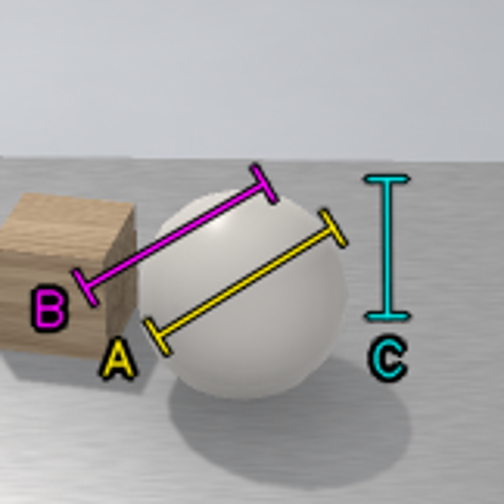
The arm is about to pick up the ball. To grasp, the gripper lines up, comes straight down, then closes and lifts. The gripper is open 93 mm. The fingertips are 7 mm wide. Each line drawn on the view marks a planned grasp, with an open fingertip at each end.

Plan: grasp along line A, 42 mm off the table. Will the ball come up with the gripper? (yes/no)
yes
